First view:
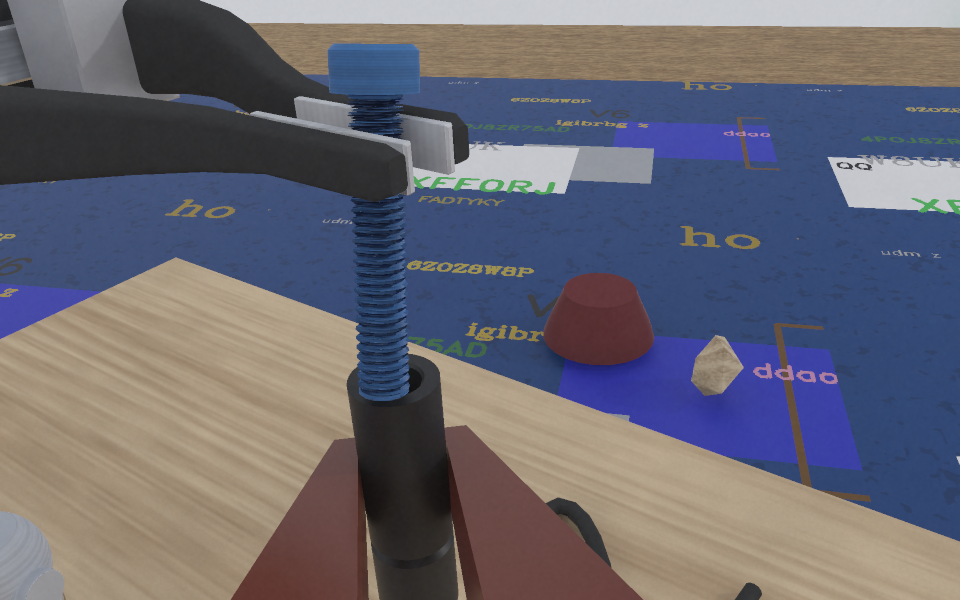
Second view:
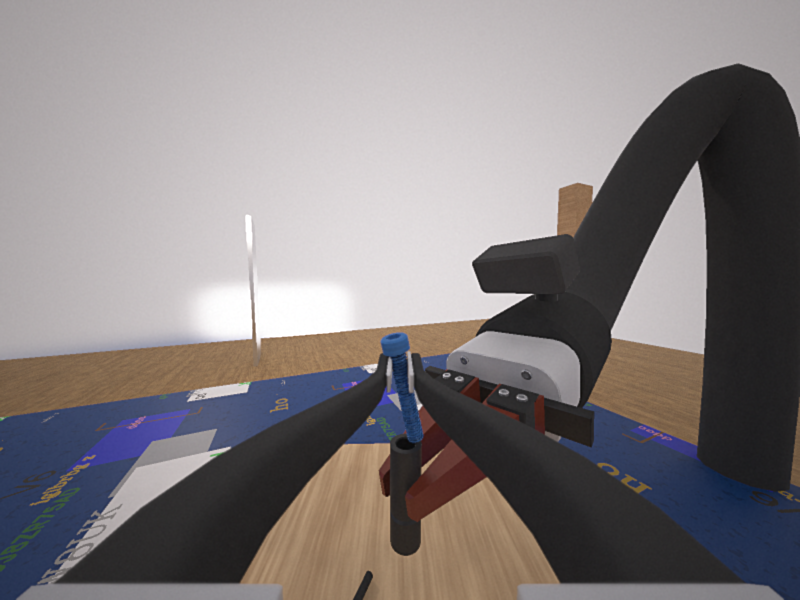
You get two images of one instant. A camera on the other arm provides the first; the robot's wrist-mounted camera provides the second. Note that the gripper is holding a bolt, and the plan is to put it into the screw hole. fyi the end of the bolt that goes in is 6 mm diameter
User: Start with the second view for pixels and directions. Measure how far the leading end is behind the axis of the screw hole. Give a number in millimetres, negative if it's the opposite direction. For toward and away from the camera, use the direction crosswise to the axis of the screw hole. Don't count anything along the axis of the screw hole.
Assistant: 2.0

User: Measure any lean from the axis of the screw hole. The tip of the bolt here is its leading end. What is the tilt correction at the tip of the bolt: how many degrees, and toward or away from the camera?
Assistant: 5.4° toward the camera

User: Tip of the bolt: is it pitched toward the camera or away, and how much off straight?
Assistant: Away, 5.4°

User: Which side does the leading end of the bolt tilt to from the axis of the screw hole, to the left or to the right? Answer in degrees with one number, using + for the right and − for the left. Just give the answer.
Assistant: 11.5

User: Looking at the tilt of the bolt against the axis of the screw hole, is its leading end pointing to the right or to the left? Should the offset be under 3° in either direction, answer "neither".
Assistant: Right

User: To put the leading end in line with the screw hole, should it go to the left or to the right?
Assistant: Left

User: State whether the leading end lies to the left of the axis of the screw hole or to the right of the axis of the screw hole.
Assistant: Right
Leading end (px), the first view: (384, 391)
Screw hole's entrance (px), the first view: (393, 378)
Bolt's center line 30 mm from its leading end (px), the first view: (376, 126)
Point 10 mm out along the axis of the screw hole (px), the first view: (384, 306)
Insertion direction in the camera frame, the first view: [0.05, 0.87, 0.49]
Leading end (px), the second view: (415, 437)
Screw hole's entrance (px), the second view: (405, 443)
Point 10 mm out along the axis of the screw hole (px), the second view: (405, 415)
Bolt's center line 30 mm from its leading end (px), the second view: (398, 359)
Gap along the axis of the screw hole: 1.0 mm
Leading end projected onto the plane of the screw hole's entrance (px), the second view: (415, 439)
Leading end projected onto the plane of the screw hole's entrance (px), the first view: (385, 399)

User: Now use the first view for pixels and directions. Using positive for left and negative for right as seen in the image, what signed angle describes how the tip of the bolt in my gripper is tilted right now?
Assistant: 4.9°

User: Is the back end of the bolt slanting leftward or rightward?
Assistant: It slants rightward.
